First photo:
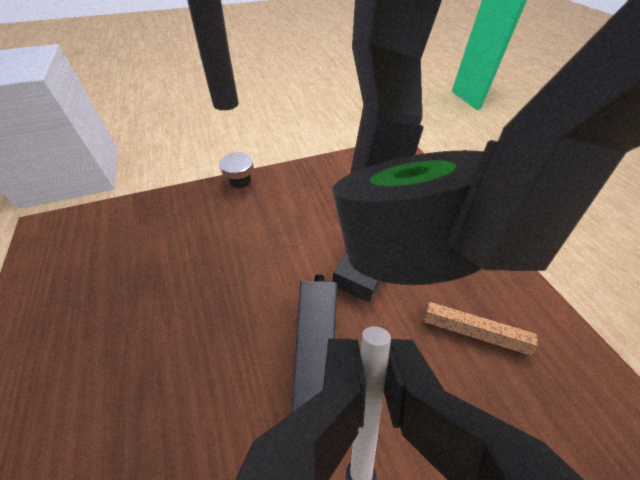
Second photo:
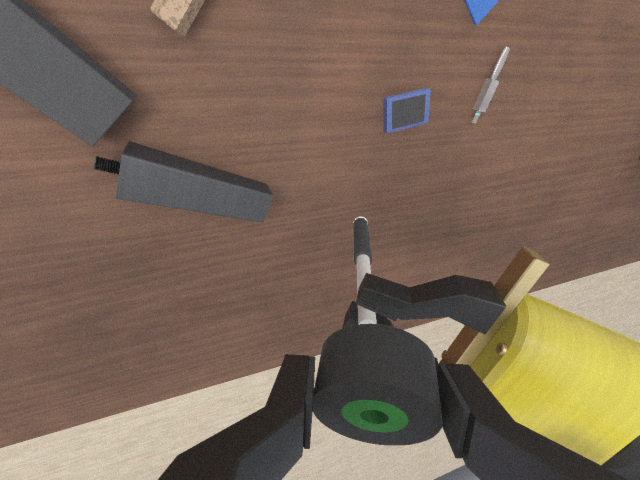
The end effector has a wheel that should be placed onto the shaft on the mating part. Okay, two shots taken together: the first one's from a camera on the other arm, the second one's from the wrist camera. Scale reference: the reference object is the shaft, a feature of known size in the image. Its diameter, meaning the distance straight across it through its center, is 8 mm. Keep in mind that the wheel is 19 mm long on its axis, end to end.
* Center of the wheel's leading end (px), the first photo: (419, 245)
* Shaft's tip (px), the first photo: (376, 335)
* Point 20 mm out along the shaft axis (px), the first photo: (383, 274)
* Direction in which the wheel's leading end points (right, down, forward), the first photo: [0.23, 0.89, 0.39]
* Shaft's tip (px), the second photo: (367, 327)
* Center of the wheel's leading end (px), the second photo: (376, 358)
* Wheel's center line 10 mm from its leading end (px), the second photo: (375, 386)
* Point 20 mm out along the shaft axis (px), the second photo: (370, 362)
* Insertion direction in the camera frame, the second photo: [0.09, -0.40, 0.91]
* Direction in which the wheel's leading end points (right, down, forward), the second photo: [0.18, -0.59, 0.79]
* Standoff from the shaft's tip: 27.3 mm
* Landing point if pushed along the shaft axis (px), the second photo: (371, 309)
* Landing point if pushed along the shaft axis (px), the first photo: (406, 331)
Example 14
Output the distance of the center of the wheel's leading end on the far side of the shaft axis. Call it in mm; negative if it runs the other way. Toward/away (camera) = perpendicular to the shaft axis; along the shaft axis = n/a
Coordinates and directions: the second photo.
-8.9
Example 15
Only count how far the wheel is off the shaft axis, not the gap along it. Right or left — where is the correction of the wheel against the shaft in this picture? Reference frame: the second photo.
Left
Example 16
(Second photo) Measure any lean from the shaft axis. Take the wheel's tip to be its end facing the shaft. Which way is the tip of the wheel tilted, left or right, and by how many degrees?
Right, 7 degrees
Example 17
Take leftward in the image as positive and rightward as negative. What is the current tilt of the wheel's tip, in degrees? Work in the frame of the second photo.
-7°
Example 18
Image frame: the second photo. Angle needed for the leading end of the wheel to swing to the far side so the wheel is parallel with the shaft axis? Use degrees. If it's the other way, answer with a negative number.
13
